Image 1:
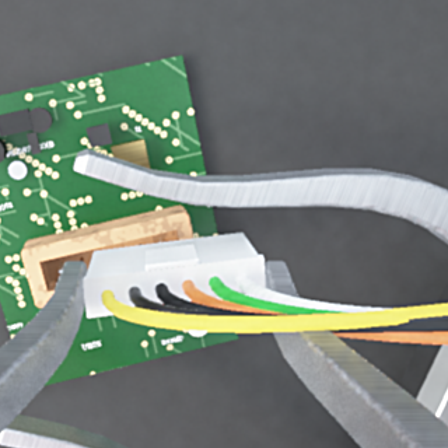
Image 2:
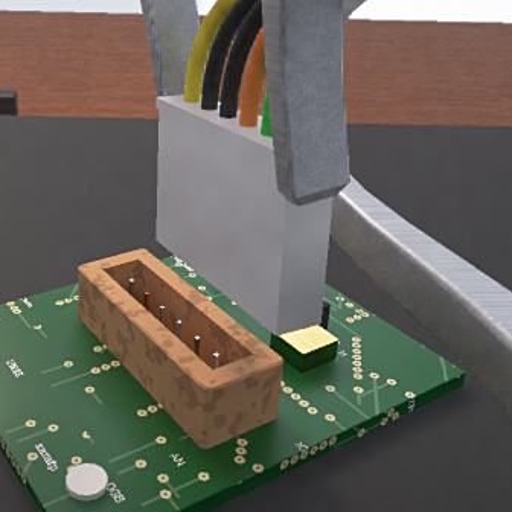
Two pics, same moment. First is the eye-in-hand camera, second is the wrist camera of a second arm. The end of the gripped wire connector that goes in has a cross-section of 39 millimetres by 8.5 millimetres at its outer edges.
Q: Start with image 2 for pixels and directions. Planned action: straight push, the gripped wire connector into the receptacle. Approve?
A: No. Tilt the gripped wire connector's rear end 4° to the near side, pivoting on its leading end. Turn it 5° counterclockwise, as seen from its rear end. Shift the gripped wire connector 10.4 mm left and 11.8 mm to the far side. Then guide it straight in.
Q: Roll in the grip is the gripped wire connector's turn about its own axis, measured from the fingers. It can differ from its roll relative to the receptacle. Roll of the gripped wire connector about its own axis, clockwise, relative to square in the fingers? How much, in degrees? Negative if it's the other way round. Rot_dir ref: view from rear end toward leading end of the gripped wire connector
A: -7
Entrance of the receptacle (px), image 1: [112, 261]
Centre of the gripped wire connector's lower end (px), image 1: [170, 257]
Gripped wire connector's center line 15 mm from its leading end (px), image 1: [172, 271]
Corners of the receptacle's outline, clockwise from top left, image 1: [38, 261], [176, 229], [183, 260], [47, 292]
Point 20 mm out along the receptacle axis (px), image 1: [113, 280]
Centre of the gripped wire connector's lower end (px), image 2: [229, 278]
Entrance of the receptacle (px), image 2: [171, 307]
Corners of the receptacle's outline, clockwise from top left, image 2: [102, 269], [138, 259], [253, 354], [212, 370]
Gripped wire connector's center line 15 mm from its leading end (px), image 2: [233, 198]
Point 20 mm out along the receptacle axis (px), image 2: [175, 216]
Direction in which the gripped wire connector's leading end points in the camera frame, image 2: [-0.01, 0.96, 0.29]
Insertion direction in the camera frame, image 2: [-0.02, 0.94, 0.35]
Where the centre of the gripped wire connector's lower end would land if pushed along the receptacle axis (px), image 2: [223, 347]
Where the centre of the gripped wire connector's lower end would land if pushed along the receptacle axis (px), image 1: [165, 244]
